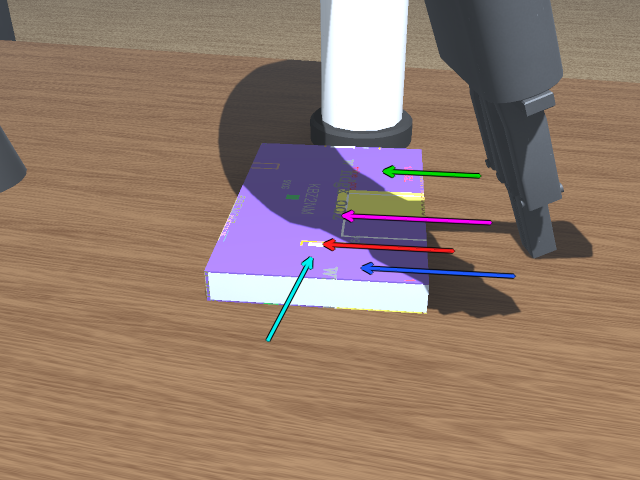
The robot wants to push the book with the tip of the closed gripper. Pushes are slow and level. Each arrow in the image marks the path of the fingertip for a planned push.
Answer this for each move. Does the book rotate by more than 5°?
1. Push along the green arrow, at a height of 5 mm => Yes
